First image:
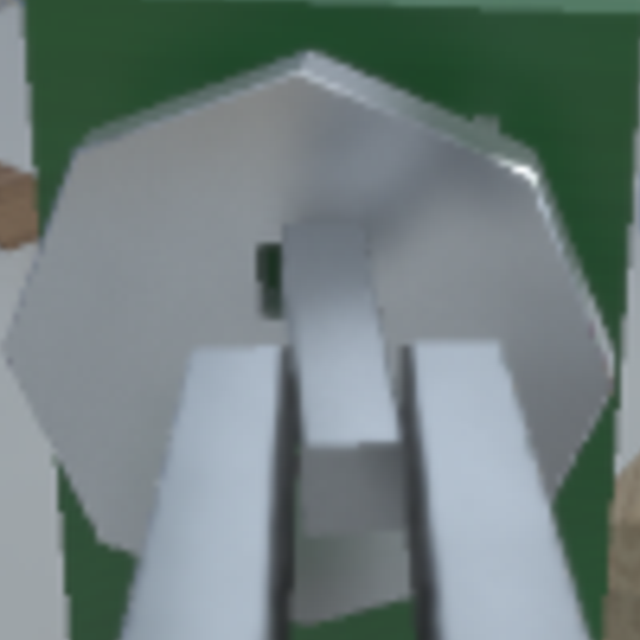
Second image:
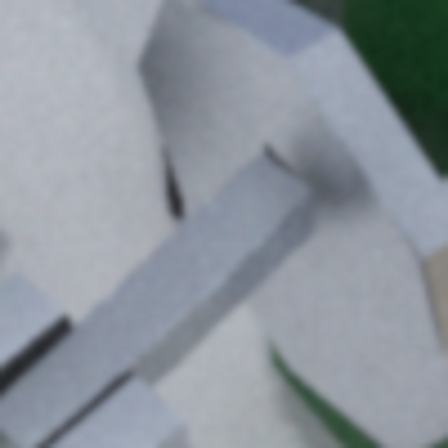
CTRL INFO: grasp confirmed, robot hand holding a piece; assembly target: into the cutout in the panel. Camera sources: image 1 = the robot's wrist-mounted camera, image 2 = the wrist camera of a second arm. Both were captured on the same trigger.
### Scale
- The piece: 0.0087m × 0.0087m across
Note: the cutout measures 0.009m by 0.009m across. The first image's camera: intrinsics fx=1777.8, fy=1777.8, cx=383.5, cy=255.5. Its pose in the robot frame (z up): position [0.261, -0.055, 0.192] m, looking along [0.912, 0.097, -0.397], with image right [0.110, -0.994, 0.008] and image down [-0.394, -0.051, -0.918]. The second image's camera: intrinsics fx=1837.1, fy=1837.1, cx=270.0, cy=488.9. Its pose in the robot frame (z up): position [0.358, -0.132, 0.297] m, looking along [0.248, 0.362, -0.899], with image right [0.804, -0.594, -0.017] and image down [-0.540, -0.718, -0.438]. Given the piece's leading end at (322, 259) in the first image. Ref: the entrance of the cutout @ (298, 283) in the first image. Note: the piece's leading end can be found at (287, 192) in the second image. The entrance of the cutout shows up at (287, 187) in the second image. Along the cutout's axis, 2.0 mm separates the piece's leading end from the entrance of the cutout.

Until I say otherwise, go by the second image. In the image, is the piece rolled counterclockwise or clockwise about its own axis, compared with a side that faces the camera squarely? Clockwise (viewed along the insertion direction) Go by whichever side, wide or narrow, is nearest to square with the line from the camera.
Counterclockwise
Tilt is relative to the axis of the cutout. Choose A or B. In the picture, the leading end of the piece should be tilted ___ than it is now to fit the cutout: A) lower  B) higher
A
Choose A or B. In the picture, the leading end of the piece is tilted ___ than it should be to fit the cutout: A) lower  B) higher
B
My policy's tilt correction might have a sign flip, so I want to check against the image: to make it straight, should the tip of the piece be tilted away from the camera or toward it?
The tip should be tilted toward the camera.
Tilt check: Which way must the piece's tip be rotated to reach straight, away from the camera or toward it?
The tip must be rotated 5° toward the camera.
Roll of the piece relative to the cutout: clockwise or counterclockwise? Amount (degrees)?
Counterclockwise, 1 degree
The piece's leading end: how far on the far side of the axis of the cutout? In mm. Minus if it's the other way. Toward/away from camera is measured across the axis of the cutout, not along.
-4.8
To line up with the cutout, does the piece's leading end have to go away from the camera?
Yes
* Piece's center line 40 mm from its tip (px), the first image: (349, 455)
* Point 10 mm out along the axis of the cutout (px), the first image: (283, 322)
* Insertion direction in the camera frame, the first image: [0.11, -0.39, 0.91]
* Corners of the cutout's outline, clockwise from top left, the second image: (264, 140), (309, 189), (309, 233), (265, 184)
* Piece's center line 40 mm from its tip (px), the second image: (48, 420)
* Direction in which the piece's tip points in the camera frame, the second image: [0.67, -0.68, 0.30]
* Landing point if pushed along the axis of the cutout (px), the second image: (301, 184)
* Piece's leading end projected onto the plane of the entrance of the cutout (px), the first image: (325, 251)
